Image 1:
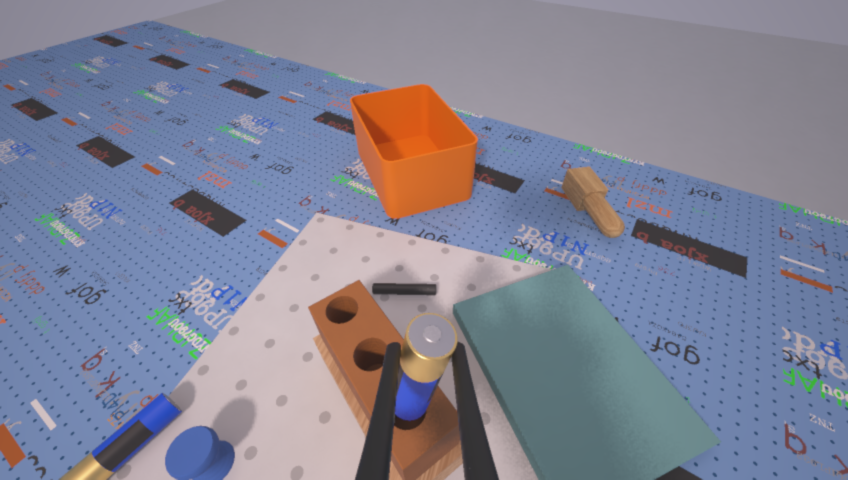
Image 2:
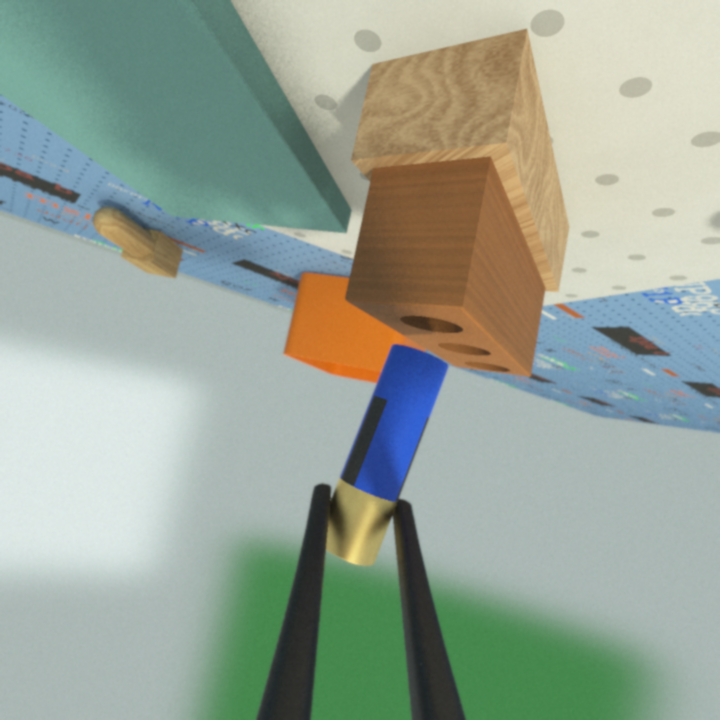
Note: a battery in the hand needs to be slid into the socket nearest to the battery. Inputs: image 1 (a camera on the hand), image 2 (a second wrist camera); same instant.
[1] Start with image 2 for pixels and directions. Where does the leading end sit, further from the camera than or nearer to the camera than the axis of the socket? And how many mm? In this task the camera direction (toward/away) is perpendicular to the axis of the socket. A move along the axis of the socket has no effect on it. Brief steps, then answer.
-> Image 2: leading end at (420, 355), socket at (431, 324)
Image 1: leading end at (408, 399), socket at (406, 408)
Let g be the gap along the axis, d the offset away from image 2's camera, and s the offset to the right in image 2
s ≈ -1.7 mm
In image 2 it looks 11.0 mm out along the axis: 0.98 g + 0.21 d = 11.0
In image 1 it looks 4.1 mm out along the axis: 0.32 g + 0.95 d - 0.05 s = 4.1
Solving: g = 11.1 mm, d = 0.5 mm
Answer: Further, 0.5 mm

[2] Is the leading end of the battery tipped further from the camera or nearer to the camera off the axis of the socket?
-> Further

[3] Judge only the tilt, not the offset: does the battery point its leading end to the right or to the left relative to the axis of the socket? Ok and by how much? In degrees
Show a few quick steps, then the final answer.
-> Leading end at (420, 355)
50 mm back along its center line: (367, 492)
If it were straight, that would be at (391, 500)
The difference has a component of 25.7 px to the left
At about 3.0 px/mm, that's 25.7 / 3.0 = 8.6 mm
Its back end leans asin(8.6 / 50) = 10° that way, so its leading end points to the right
Answer: Right, 10°
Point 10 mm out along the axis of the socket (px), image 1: (406, 402)
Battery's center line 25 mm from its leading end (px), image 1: (415, 380)
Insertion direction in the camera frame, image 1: [0.01, 0.69, 0.73]
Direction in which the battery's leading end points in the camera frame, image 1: [-0.16, 0.68, 0.71]
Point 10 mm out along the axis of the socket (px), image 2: (425, 352)
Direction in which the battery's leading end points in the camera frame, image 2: [0.37, -0.92, 0.11]
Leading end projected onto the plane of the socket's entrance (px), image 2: (426, 324)
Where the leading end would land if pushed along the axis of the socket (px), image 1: (409, 406)

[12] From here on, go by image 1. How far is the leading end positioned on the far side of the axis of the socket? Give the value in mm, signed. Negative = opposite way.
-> 0.6

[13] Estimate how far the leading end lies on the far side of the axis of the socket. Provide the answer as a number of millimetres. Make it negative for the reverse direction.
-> 0.6
